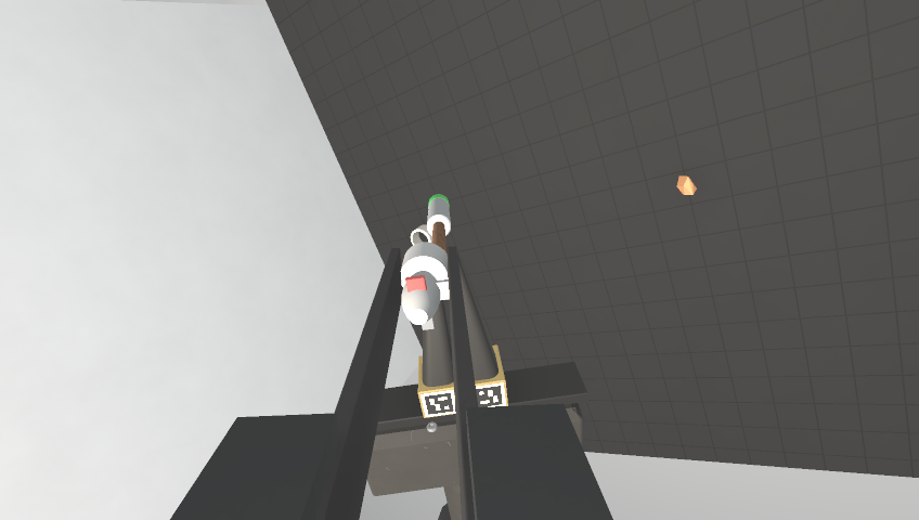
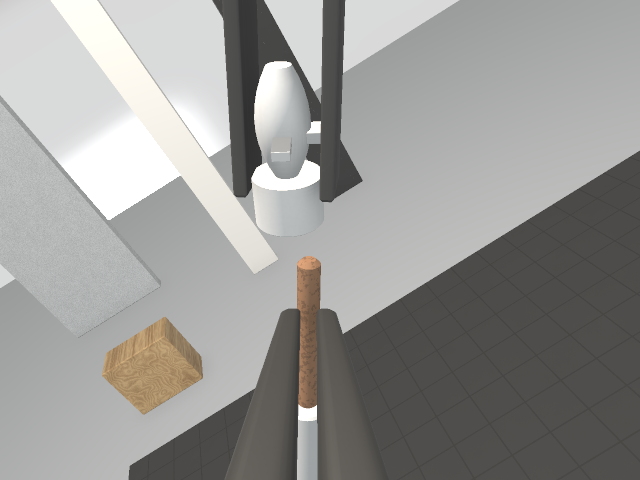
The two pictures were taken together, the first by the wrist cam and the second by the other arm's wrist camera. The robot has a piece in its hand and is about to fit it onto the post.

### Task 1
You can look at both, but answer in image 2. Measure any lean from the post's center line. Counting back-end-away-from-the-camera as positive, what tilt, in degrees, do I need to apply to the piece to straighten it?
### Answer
6 degrees
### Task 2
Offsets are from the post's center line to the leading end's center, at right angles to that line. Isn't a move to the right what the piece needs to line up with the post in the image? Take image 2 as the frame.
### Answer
Yes
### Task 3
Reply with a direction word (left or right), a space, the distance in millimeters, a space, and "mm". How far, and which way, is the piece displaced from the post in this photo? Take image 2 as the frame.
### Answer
left 4.4 mm
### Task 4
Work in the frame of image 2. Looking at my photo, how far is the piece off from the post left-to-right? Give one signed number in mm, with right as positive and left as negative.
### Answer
-4.4 mm
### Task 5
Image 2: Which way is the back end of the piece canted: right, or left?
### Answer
It's canted left.
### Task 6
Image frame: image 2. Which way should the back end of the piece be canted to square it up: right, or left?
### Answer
It should be canted right.
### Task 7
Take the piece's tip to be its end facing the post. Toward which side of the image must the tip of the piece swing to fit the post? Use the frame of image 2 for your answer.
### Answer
Left
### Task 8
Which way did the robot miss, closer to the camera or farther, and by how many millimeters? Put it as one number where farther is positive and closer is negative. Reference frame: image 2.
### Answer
+1.7 mm
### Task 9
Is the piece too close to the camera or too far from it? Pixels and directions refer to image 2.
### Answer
Too far
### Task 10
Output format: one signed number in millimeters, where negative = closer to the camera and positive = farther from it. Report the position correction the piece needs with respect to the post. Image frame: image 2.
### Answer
-1.7
